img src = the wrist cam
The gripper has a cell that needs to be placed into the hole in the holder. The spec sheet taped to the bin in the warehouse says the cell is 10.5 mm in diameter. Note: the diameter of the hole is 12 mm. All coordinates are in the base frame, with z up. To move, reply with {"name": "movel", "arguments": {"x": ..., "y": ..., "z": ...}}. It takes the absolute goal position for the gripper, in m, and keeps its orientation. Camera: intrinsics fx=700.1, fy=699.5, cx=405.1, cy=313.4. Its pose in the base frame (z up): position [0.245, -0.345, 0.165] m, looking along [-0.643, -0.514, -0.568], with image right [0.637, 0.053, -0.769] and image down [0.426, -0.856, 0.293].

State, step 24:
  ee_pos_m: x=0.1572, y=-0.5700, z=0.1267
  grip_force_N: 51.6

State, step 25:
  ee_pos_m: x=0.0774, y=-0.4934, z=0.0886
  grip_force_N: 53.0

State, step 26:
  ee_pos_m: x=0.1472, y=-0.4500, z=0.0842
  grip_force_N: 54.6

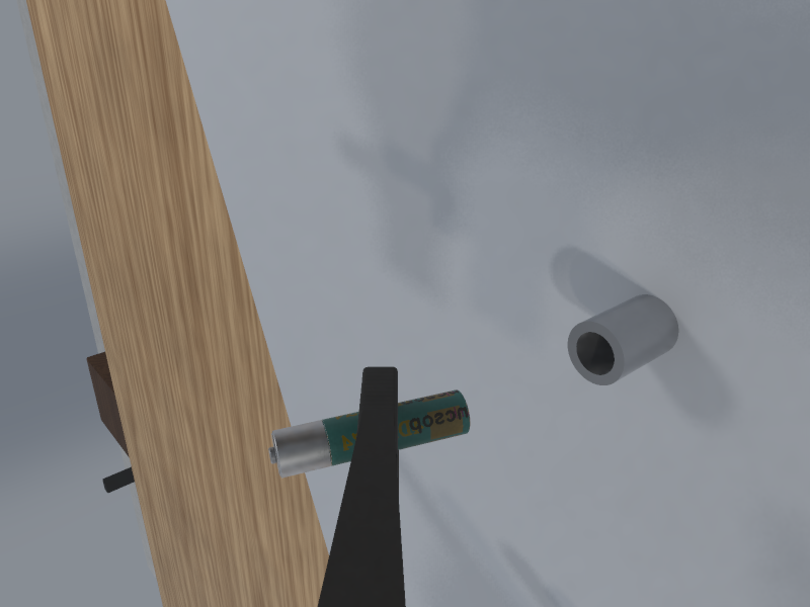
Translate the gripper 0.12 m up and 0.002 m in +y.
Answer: {"name": "movel", "arguments": {"x": 0.1472, "y": -0.4480, "z": 0.2042}}
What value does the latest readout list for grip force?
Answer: 54.6 N
